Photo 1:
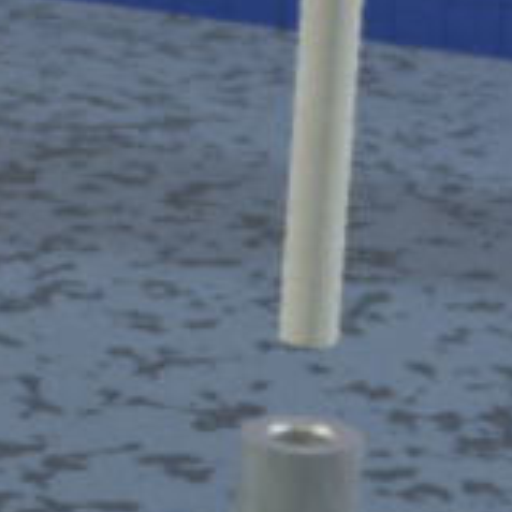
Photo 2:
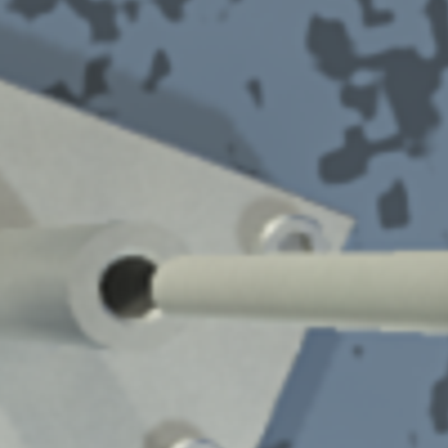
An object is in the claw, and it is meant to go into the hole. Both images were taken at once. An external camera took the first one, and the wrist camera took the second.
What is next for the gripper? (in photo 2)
It's lined up and straight, so guide it straight in.

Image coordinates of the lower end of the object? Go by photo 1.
(308, 338)

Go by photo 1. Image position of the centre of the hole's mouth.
(301, 434)

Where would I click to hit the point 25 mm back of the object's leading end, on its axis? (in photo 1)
(328, 52)

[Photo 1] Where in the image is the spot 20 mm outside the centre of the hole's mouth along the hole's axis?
(317, 211)

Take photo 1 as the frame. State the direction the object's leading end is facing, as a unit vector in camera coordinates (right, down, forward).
[-0.10, 0.95, 0.29]

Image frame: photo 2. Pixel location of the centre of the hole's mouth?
(134, 287)

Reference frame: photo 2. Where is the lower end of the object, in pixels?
(184, 287)

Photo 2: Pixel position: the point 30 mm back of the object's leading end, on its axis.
(407, 291)

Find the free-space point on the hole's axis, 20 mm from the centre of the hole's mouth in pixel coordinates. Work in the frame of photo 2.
(257, 289)

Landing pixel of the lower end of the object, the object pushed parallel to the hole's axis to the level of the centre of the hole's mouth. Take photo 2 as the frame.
(134, 287)

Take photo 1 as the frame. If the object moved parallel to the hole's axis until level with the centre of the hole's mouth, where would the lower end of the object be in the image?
(301, 434)
